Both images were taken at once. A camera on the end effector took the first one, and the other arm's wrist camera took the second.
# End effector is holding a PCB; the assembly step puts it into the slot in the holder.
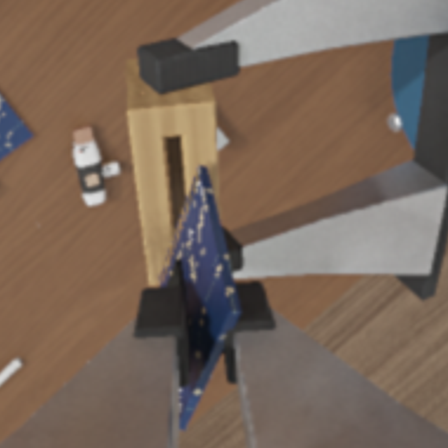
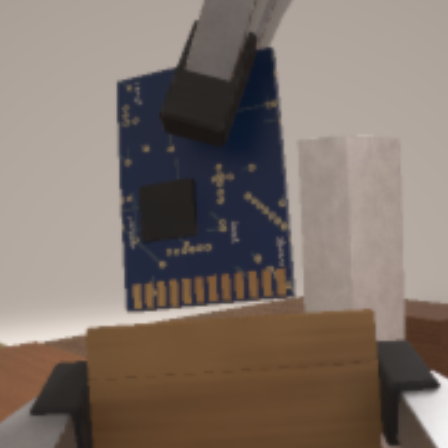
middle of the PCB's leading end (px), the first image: (181, 223)
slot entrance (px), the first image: (179, 202)
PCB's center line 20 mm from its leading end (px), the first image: (193, 297)
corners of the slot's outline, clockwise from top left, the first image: (165, 138), (182, 137), (191, 259), (177, 260)
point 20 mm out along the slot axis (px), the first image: (189, 273)
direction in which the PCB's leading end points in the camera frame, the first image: [-0.11, -0.65, 0.75]
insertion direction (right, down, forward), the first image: [-0.10, -0.65, 0.75]
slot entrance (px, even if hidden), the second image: (229, 320)
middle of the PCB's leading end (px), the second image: (207, 305)
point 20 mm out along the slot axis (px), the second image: (220, 183)
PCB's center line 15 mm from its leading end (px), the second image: (200, 201)
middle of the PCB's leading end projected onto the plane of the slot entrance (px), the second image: (208, 321)
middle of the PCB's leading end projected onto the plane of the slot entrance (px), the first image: (180, 216)
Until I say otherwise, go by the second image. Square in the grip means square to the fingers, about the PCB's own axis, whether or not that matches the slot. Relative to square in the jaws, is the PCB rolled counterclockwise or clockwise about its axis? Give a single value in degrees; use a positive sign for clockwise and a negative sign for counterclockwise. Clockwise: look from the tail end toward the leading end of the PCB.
20
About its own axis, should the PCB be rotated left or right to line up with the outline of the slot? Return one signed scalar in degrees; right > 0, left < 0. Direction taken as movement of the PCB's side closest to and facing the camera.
20
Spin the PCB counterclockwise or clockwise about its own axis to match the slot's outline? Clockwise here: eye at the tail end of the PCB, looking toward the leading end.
counterclockwise
